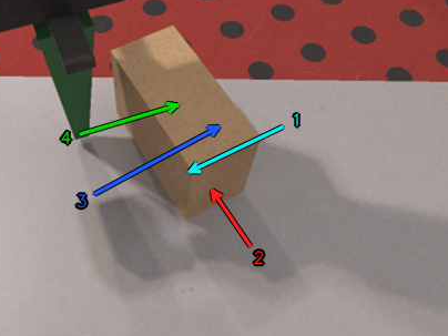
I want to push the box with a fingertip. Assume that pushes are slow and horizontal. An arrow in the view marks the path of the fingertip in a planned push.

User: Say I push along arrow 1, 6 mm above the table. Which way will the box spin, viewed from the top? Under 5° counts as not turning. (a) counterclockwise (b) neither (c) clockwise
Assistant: c
